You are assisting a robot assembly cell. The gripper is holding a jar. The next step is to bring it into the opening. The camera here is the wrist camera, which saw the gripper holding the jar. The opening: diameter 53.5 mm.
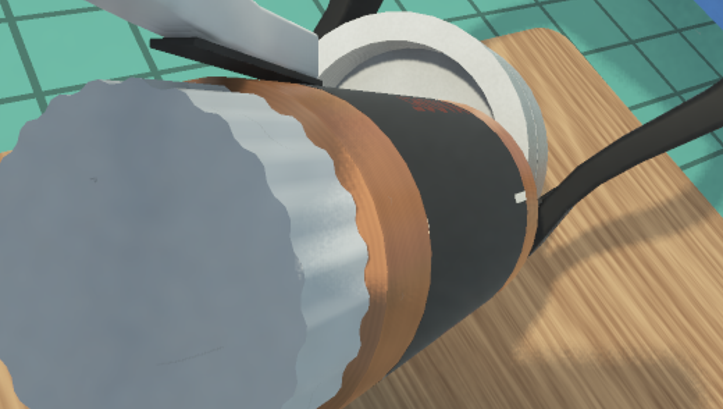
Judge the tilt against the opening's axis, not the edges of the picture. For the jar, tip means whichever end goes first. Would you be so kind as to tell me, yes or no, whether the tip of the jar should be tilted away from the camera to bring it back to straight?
Yes
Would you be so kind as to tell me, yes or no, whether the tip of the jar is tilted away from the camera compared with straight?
No
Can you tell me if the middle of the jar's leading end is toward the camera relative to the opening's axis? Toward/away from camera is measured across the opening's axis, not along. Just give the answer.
yes
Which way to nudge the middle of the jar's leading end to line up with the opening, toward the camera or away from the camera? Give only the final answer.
away
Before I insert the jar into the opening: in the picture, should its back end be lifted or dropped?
Lifted
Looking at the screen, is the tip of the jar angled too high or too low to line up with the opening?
Too high
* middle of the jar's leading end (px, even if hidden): (438, 205)
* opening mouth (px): (391, 151)
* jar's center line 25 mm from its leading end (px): (386, 219)
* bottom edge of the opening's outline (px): (398, 262)
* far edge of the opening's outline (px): (292, 159)
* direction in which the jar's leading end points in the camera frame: [0.34, -0.07, 0.94]
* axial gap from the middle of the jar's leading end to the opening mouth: 11 mm
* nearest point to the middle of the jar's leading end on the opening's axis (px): (372, 151)
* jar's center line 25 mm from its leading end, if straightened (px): (397, 213)
